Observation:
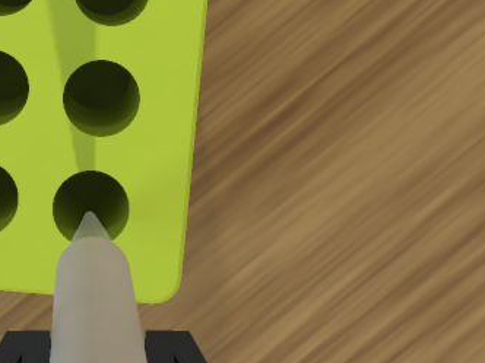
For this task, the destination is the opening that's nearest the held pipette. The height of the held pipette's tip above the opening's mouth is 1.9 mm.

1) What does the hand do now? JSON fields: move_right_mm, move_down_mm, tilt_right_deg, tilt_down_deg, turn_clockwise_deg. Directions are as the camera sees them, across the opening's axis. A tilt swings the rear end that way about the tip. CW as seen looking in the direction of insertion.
{"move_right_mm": 0.2, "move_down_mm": -0.8, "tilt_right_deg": 0, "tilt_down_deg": 1, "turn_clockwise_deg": 0}
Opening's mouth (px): [90, 208]
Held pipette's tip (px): [89, 216]
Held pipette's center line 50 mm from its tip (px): [94, 293]
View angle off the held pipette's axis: 10°
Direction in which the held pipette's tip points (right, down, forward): [-0.02, 0.01, 1.00]
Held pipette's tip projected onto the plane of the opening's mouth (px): [89, 214]
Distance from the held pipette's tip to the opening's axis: 0.8 mm
